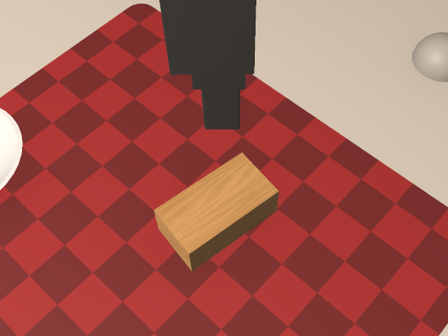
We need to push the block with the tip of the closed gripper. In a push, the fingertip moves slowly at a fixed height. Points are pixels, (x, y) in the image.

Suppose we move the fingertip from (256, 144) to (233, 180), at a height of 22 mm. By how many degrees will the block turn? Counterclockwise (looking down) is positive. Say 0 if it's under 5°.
0
